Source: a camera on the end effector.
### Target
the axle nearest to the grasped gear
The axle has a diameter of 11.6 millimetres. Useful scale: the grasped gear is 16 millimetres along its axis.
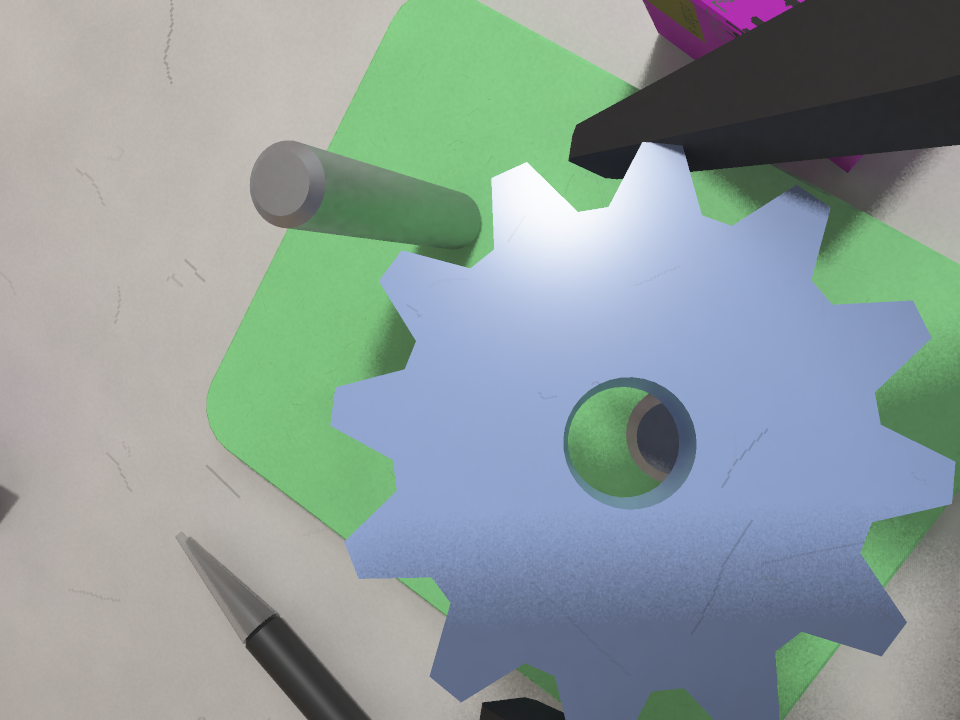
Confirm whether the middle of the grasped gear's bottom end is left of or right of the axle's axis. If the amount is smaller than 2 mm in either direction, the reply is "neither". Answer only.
Left
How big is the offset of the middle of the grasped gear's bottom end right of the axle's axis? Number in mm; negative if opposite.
-4
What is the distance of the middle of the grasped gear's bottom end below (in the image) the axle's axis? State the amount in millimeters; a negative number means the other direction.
-1
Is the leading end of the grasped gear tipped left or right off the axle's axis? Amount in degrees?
Left, 11.7 degrees
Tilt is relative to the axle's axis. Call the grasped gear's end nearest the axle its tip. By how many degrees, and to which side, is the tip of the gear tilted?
11.7° to the left
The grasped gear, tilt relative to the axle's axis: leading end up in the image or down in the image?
Down
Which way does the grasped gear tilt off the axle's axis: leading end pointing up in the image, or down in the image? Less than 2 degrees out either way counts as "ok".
Down
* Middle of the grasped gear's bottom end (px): (623, 441)
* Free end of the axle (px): (673, 438)
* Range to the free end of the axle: 10.4 cm
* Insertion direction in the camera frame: [0.32, -0.08, 0.94]
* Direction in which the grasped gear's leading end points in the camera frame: [0.12, 0.09, 0.99]
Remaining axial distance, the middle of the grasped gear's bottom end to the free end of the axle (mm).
Unclear when looking along the axis: about 0 to 11 mm. A side view would help.
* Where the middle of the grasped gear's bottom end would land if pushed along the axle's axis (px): (636, 429)
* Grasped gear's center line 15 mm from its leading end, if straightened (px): (594, 468)
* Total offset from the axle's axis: 4 mm
